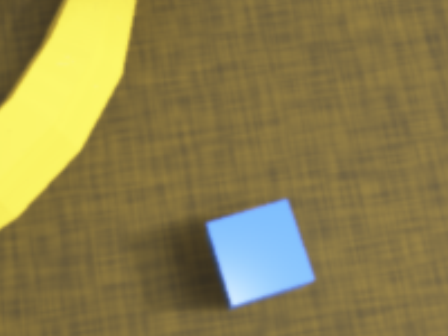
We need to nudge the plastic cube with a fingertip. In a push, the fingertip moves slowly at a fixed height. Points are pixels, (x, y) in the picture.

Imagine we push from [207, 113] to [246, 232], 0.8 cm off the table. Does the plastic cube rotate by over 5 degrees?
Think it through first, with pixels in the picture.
In the picture, it goes mostly down.
The center of mass is at [256, 257].
The push's line passes through the center of mass.
Pushing down, through the center of mass, slides it with almost no turn.
Answer: No
